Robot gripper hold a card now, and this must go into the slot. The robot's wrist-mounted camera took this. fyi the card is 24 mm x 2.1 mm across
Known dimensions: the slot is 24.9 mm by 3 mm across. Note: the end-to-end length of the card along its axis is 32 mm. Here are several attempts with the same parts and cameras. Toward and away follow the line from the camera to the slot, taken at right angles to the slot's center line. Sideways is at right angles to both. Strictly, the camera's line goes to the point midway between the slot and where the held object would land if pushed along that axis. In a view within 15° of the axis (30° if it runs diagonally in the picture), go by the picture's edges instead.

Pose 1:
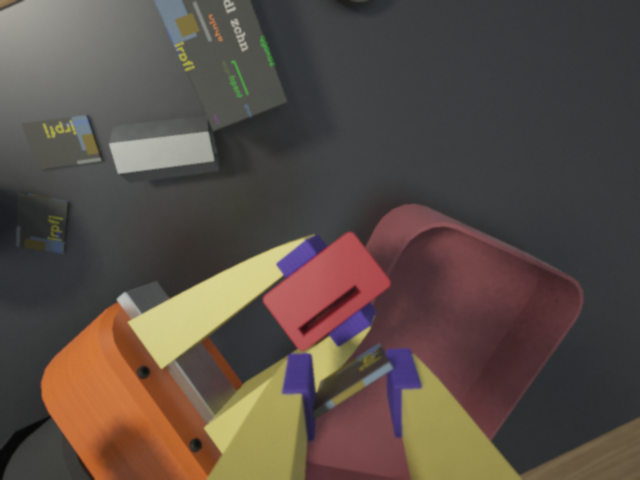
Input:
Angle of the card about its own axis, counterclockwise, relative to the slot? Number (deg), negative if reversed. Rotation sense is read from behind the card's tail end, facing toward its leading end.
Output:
-4

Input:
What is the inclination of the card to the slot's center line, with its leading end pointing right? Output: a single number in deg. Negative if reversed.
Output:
1

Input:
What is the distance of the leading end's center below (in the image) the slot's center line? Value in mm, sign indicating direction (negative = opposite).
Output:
17.6

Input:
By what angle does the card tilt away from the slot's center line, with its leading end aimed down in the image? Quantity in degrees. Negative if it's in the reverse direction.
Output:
6

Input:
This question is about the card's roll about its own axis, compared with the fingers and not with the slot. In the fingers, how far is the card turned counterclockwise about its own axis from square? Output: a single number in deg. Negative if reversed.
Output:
29
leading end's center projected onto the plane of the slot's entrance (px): (351, 362)

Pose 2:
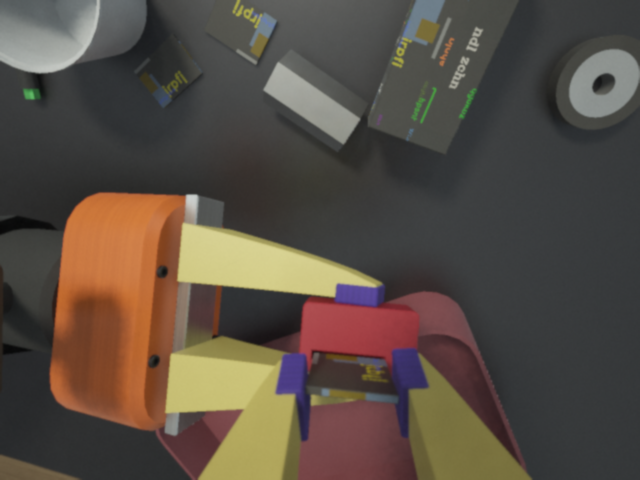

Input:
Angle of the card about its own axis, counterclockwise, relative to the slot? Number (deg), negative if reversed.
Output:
0

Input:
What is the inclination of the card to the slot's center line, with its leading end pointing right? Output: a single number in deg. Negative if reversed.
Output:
0

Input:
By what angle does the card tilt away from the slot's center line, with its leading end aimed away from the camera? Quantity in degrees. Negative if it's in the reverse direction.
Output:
0

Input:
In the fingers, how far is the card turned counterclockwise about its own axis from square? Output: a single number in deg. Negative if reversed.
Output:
-8
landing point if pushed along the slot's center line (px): (349, 358)

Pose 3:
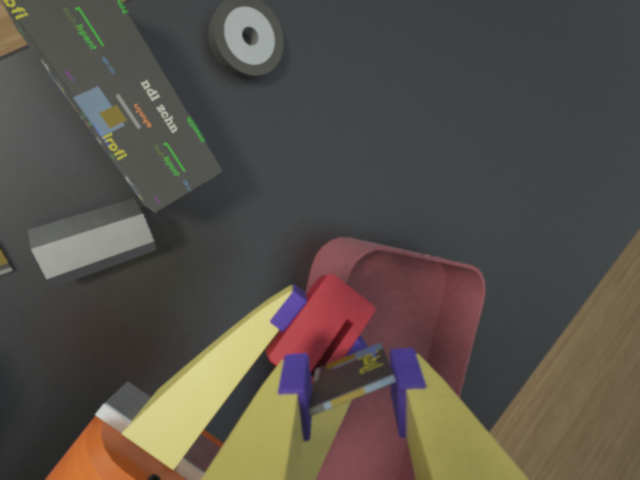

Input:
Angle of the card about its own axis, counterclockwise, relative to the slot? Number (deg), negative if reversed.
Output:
-29

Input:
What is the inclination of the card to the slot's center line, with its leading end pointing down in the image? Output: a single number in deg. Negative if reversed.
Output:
-14

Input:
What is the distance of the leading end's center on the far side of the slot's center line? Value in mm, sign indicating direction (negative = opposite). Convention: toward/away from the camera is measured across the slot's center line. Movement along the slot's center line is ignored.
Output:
2.6

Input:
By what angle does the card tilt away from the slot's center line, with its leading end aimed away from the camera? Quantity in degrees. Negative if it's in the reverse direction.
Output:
11

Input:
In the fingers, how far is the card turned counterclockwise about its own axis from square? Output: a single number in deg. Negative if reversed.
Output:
20
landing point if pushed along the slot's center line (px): (337, 352)
